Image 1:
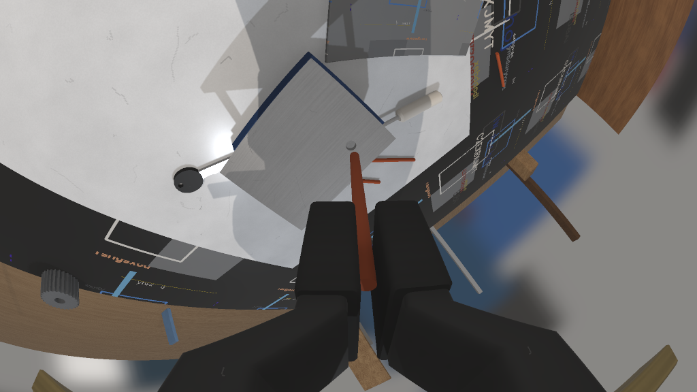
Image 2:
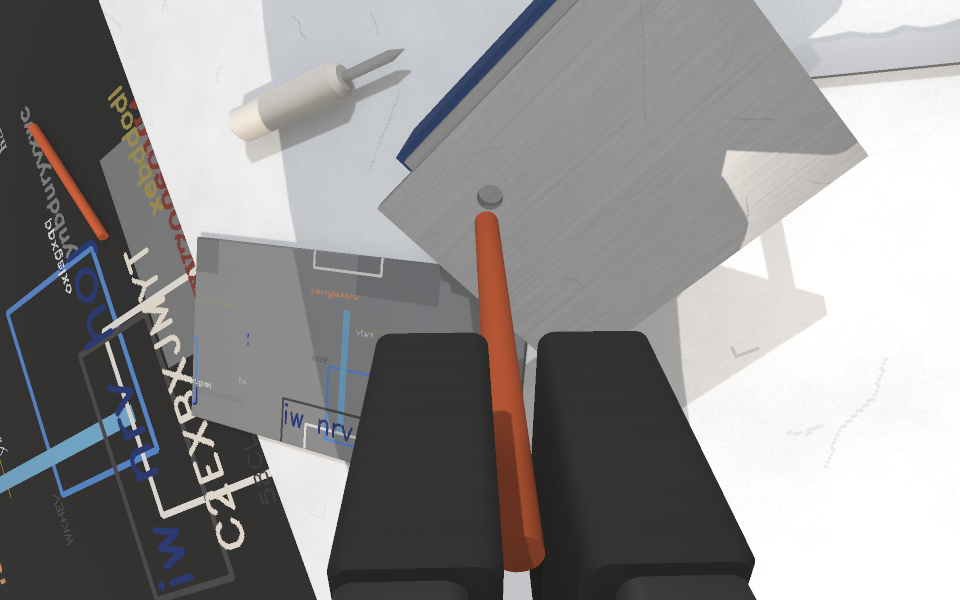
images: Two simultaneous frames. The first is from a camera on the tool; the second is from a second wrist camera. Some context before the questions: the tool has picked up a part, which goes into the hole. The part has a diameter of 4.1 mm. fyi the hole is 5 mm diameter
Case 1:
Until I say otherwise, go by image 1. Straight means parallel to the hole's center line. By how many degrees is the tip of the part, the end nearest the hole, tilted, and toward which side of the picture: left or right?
5° to the right

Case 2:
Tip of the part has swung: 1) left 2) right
2
